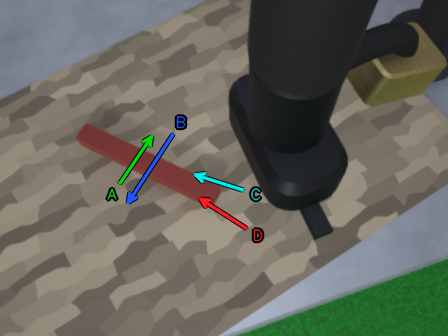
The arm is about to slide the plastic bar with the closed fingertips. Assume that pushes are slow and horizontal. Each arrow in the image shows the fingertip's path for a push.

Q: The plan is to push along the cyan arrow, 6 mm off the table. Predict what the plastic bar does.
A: It slides along with almost no turn.
